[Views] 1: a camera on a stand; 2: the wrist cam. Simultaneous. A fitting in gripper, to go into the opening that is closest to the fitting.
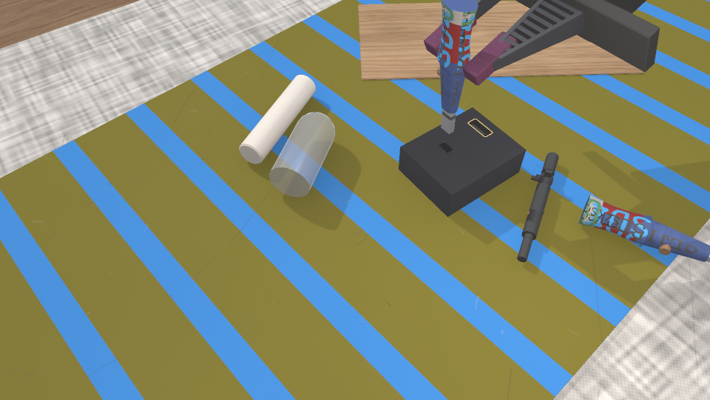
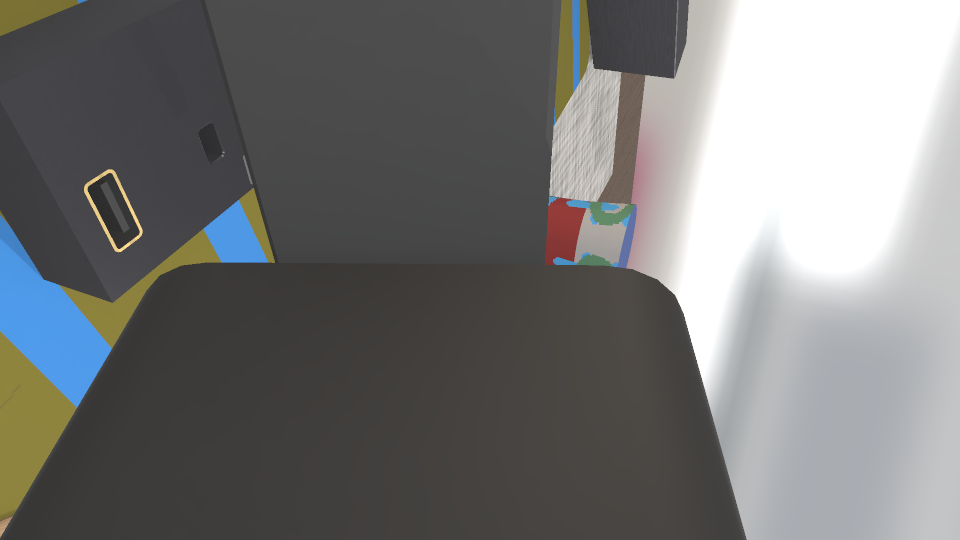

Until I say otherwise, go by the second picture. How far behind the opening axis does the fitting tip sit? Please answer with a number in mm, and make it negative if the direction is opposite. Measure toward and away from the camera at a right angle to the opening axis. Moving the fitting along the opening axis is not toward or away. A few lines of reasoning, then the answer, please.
The second picture: tip at (252, 165), opening at (211, 143)
The first picture: tip at (447, 129), opening at (446, 147)
Let g be the gap along the axis, d the offset away from the second picture's camera, and s the offset downward in the second picture
s ≈ 2.5 mm
In the second picture it looks 7.4 mm out along the axis: 0.73 g + 0.69 d - 0.01 s = 7.4
In the first picture it looks -0.7 mm across the axis (right is positive): -0.98 d - 0.18 s = -0.7
Solving: g = 9.9 mm, d = 0.3 mm
Final answer: +0.3
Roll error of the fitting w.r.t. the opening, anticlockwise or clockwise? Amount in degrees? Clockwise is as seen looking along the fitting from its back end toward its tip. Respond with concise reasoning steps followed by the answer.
Across its tip, its midline runs from (247, 150) to (256, 180)
Matched to the opening, that would run from (247, 150) to (256, 180)
So it's rolled about 0°
Final answer: 0°
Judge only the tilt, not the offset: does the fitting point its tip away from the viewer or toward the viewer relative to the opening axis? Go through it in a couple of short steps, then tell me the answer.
If it were straight, the fitting would be seen about 50° from end-on
It's seen about 53° from end-on
Its back end leans 53 - 50 = 3° away from the viewer, so its tip points toward the viewer
Final answer: Toward
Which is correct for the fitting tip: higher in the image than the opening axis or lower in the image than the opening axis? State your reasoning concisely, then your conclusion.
Tip at (252, 165), opening at (211, 143)
Gap along the axis ≈ 9.9 mm
Pushed straight in, it lands at (210, 156)
Its miss has a component of 13.4 px toward the bottom of the picture
Scale that way ≈ 5.3 px/mm
Offset = 13.4 / 5.3 = 2.5 mm
Final answer: Lower
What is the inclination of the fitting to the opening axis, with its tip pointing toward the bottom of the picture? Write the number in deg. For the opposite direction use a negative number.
-1
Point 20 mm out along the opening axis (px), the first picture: (450, 118)
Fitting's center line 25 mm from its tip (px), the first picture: (451, 89)
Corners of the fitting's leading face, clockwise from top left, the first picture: (440, 127), (445, 124), (454, 131), (449, 134)
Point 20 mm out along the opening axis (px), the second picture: (298, 161)
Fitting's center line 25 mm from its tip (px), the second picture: (370, 194)
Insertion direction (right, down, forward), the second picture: [-0.91, -0.23, 0.34]
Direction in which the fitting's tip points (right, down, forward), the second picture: [-0.92, -0.24, 0.30]
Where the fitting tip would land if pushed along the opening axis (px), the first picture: (445, 143)
